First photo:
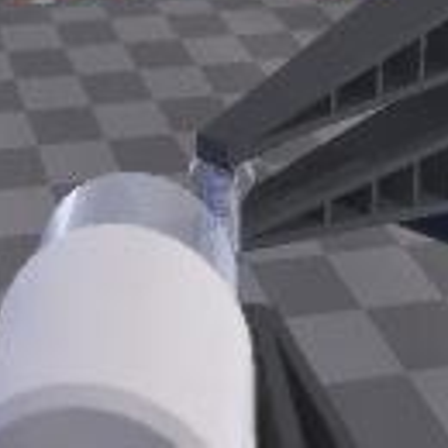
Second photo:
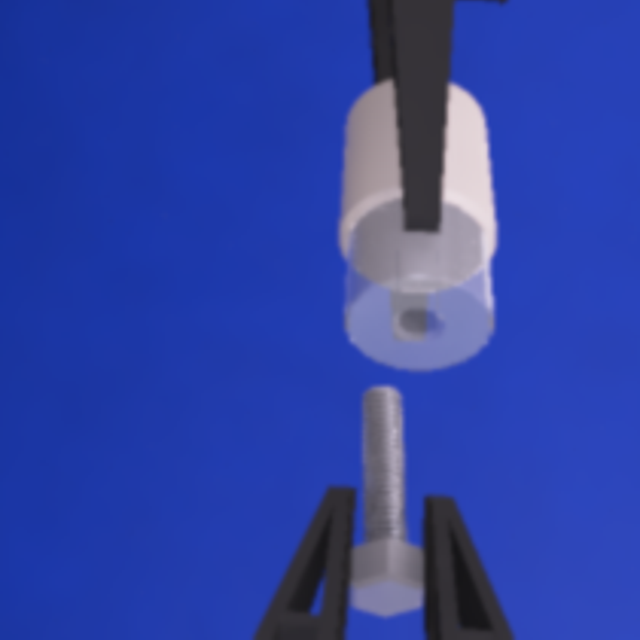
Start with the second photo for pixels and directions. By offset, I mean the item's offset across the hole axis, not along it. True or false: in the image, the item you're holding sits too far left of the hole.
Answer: True

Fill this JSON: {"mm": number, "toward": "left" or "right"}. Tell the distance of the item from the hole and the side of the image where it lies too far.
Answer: {"mm": 5.0, "toward": "left"}

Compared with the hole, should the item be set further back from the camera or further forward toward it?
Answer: Further back

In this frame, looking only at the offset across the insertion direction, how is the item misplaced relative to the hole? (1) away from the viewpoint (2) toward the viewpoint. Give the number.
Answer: 2

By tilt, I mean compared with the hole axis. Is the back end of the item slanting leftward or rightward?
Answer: It slants rightward.

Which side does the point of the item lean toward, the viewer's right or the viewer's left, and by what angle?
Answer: The viewer's left, 2.4°

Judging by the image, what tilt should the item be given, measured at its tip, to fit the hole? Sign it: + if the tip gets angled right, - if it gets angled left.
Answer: 2.4°
